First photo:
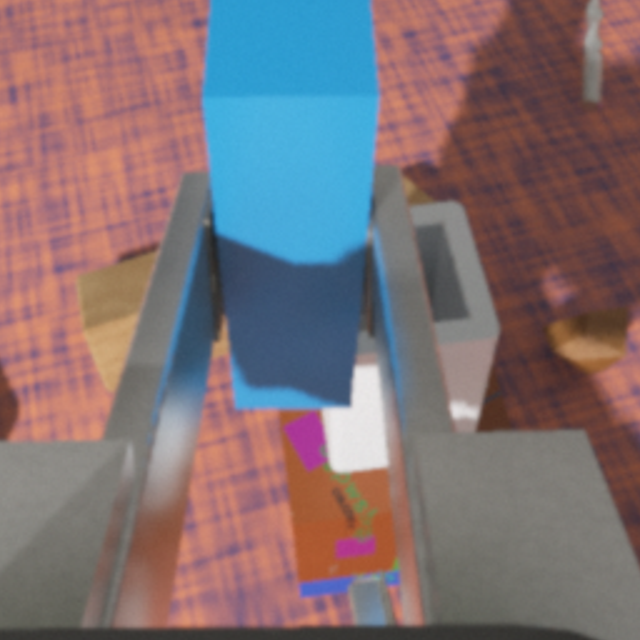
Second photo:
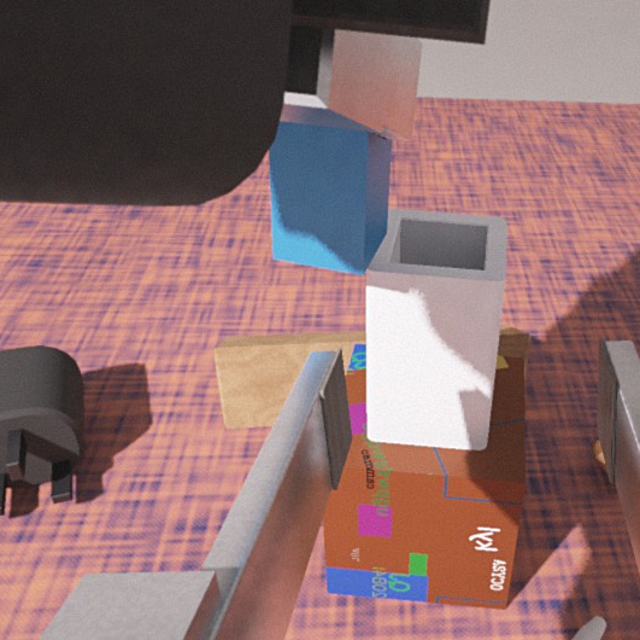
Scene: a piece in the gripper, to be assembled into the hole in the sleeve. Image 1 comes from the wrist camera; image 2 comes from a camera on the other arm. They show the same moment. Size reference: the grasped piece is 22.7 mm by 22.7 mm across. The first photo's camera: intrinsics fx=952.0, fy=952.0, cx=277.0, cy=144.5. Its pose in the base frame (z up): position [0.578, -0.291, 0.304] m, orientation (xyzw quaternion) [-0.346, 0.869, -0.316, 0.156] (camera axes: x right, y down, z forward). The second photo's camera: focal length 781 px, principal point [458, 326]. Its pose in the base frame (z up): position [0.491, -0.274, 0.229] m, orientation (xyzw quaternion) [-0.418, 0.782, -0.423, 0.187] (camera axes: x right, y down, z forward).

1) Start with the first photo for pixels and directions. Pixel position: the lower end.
[293, 356]
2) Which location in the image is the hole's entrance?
[399, 274]
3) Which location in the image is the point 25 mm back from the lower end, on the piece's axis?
[292, 287]
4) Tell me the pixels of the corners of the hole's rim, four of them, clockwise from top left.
[333, 235], [442, 222], [469, 317], [351, 331]
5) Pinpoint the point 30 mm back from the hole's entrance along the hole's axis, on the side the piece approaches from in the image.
[405, 192]
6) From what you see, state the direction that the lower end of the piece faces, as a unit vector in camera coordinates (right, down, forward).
[0.02, 0.67, 0.74]
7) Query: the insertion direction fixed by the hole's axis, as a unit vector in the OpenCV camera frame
[0.05, 0.66, 0.75]
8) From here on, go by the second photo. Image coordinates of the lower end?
[332, 245]
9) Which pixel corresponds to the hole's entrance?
[440, 242]
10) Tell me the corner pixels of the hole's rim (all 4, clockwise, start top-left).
[400, 217], [487, 224], [484, 269], [388, 261]
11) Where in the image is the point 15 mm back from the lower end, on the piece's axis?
[332, 191]
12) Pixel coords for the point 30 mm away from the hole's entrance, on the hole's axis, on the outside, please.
[446, 140]
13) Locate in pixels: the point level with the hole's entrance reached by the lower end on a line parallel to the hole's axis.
[333, 273]
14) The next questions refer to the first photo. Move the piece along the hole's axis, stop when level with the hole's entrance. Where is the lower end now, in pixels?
[294, 376]
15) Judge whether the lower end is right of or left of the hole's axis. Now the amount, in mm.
22.4 mm left
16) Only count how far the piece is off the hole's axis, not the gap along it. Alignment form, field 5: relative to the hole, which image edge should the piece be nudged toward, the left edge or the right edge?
Right edge
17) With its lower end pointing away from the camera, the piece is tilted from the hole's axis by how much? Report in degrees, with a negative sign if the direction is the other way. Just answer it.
-1
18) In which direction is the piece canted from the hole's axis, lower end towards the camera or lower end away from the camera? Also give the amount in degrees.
1° towards
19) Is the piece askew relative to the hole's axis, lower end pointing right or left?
Left
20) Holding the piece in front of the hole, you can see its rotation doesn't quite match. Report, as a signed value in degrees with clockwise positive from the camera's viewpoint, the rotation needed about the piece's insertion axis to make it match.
-7 degrees
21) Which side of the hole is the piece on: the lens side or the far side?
the lens side
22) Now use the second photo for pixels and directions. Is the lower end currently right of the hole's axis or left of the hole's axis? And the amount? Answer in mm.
28.9 mm left
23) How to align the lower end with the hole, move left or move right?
Right
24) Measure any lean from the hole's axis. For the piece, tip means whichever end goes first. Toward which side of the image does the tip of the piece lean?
Left
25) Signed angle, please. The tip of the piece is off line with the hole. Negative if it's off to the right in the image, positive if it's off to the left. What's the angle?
2°
